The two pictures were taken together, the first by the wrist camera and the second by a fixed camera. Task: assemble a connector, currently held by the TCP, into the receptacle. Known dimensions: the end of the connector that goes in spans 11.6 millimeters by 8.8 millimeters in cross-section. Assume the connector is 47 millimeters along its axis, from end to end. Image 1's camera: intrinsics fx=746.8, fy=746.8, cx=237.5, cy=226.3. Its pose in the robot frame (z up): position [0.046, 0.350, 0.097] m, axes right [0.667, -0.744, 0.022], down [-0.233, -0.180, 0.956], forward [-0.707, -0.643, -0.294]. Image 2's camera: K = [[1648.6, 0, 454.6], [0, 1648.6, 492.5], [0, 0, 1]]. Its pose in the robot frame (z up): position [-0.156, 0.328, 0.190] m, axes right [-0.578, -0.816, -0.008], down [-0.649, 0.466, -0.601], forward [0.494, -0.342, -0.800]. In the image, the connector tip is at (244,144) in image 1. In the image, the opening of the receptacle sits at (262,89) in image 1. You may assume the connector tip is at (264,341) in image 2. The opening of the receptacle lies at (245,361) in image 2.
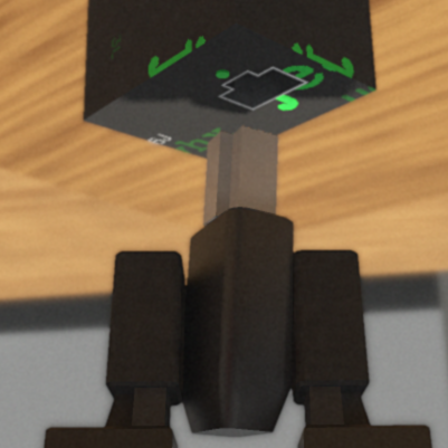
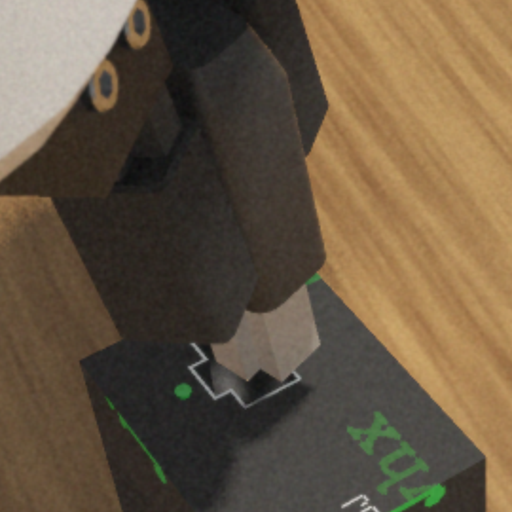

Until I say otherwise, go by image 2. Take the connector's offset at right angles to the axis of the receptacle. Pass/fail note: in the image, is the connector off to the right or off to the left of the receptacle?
Off to the right
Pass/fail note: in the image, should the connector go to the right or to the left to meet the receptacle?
To the left
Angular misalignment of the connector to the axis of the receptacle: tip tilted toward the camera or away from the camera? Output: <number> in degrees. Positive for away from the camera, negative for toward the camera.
+2
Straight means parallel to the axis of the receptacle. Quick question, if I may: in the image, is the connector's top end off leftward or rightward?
It is off 5° leftward.
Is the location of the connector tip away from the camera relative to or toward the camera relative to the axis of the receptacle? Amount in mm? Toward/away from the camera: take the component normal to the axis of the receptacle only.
5 mm toward
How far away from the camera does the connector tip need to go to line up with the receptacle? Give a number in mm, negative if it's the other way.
+5
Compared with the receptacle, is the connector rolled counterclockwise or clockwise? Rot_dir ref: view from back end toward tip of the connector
counterclockwise
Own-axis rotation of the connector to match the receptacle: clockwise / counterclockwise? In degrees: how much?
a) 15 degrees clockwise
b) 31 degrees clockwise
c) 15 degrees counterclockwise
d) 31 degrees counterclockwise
a
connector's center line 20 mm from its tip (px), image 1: (238,258)
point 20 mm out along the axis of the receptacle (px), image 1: (266,205)
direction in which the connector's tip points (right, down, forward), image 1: [0.04, -0.93, 0.35]
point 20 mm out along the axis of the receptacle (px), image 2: (225,241)
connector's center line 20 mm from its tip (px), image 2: (230,221)
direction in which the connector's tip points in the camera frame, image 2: [0.08, 0.56, 0.83]
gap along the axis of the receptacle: 8 mm
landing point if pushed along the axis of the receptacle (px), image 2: (271,386)
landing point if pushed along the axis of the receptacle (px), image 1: (242,101)
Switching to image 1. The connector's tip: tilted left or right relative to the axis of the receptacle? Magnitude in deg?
4 degrees right
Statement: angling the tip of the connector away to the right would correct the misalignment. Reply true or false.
false
